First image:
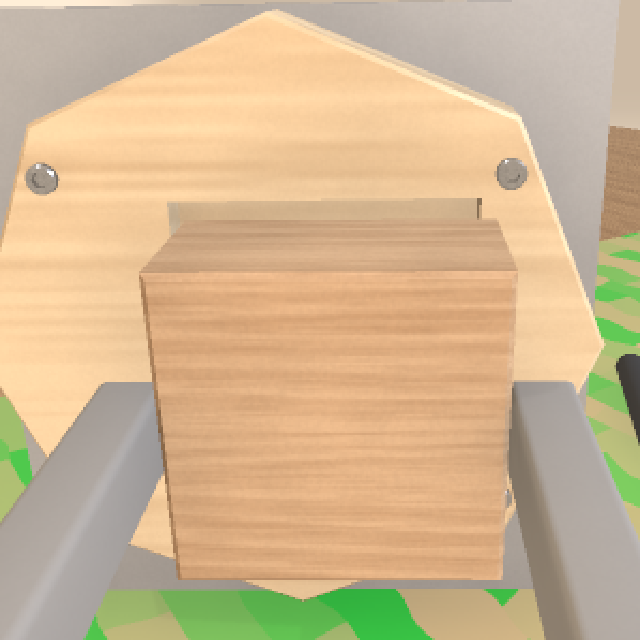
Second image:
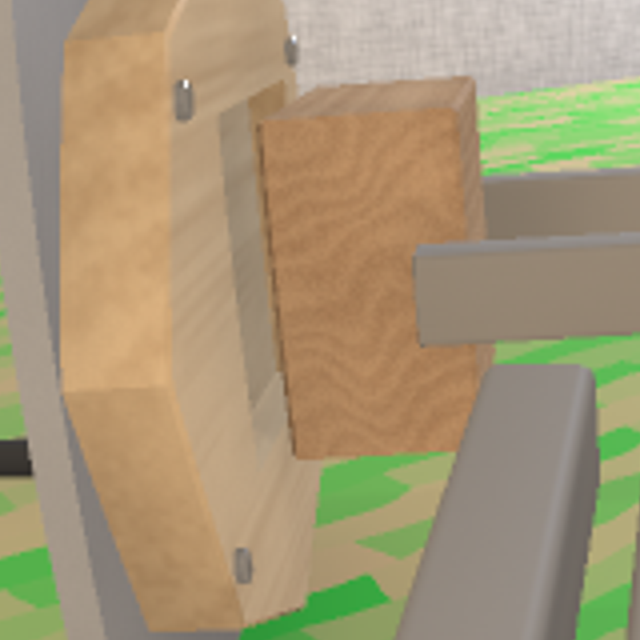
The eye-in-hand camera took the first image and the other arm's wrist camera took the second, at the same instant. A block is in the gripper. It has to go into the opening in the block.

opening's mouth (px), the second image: [270, 258]
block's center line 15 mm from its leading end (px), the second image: [382, 253]
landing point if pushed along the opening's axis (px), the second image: [274, 260]
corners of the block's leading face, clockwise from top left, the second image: [256, 127], [311, 92], [336, 361], [292, 453]
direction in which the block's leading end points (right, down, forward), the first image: [0.02, -0.38, 0.92]
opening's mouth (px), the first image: [329, 344]
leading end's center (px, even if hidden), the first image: [345, 359]
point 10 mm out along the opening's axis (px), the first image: [325, 365]
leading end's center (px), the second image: [300, 258]
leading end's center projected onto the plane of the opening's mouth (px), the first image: [346, 349]
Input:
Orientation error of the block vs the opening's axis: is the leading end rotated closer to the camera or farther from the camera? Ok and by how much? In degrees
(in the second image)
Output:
0°
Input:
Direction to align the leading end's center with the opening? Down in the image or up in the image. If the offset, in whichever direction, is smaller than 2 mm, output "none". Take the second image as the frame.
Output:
none
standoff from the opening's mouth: 4.9 mm
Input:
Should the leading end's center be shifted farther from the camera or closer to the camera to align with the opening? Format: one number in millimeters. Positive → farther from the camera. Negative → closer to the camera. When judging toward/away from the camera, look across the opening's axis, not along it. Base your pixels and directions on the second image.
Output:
-3.5
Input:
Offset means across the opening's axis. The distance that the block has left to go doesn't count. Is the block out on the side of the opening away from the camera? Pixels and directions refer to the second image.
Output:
Yes
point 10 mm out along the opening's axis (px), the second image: [325, 255]
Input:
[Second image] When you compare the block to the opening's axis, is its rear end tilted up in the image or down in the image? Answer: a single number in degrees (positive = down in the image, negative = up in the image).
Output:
0
